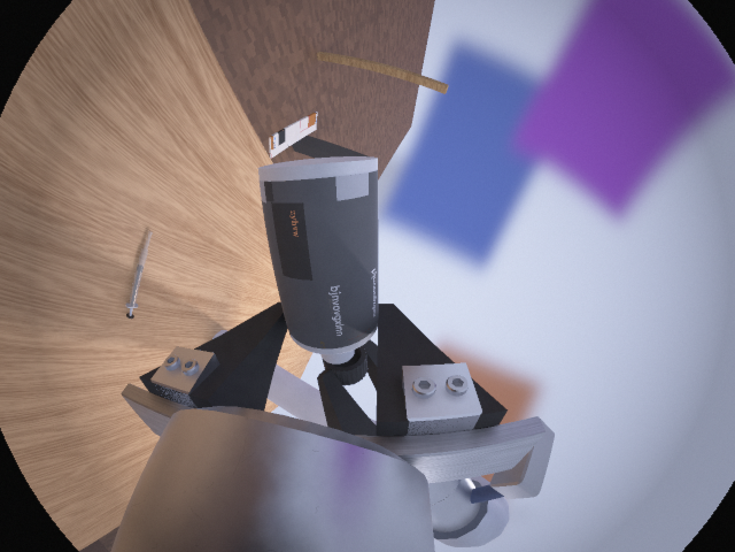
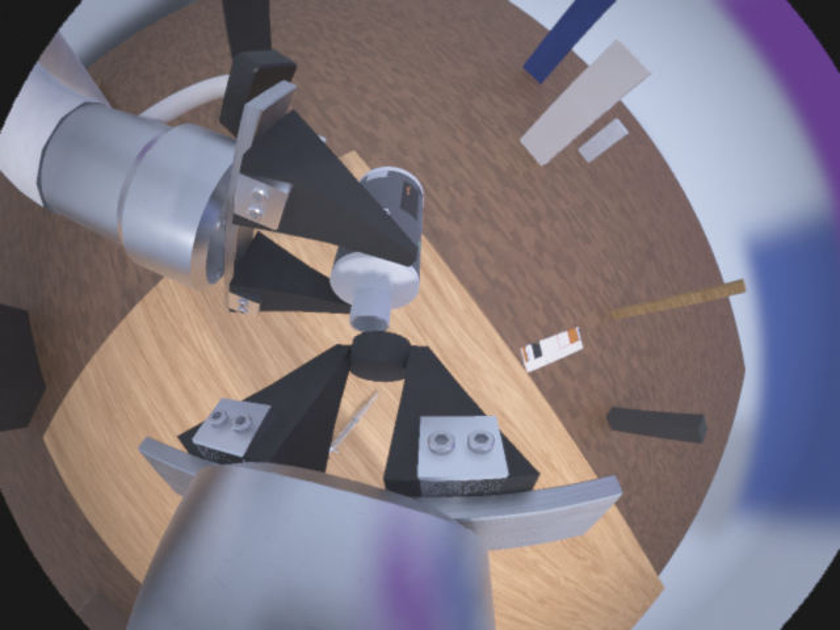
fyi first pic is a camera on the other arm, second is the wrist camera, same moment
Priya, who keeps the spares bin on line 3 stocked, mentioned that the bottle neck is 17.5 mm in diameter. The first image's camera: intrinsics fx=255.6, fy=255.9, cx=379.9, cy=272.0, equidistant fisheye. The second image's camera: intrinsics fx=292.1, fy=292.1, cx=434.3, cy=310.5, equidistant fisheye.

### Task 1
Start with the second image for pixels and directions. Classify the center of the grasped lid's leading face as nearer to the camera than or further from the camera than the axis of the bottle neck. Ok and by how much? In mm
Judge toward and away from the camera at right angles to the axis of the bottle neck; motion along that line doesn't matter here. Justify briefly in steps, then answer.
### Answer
The second image: leading end at (381, 344), bottle neck at (368, 325)
The first image: leading end at (344, 354), bottle neck at (337, 351)
Let g be the gap along the axis, d the offset away from the second image's camera, and s the offset to the right in the second image
s ≈ 6.2 mm
In the second image it looks 7.2 mm out along the axis: 0.89 g + 0.46 d - 0.01 s = 7.2
In the first image it looks 3.3 mm across the axis (right is positive): -0.81 d + 0.59 s = 3.3
Solving: g = 7.9 mm, d = 0.4 mm
=> further, 0.4 mm
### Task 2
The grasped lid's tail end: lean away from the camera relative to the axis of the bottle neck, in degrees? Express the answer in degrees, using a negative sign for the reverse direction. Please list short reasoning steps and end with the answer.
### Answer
If it were straight, the grasped lid would be seen about 66° from end-on
It's seen about 65° from end-on
Its tail end leans 66 - 65 = 1° nearer to the camera, so its leading end points further from the camera
=> -1
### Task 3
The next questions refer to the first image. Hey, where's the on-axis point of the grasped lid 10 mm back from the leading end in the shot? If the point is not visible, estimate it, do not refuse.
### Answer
(346, 366)
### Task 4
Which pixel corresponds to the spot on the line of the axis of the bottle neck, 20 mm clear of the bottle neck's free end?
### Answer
(341, 376)
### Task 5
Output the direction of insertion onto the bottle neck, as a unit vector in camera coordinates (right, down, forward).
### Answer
[0.00, -0.88, -0.48]
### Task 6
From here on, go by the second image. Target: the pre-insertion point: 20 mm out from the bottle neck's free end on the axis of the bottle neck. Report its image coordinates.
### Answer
(363, 369)
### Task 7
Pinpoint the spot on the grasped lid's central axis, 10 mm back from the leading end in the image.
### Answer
(380, 366)
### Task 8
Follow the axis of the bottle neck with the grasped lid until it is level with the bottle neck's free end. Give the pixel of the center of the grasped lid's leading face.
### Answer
(383, 327)
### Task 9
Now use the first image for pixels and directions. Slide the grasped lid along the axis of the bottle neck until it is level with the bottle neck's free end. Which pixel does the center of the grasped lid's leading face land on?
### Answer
(342, 343)
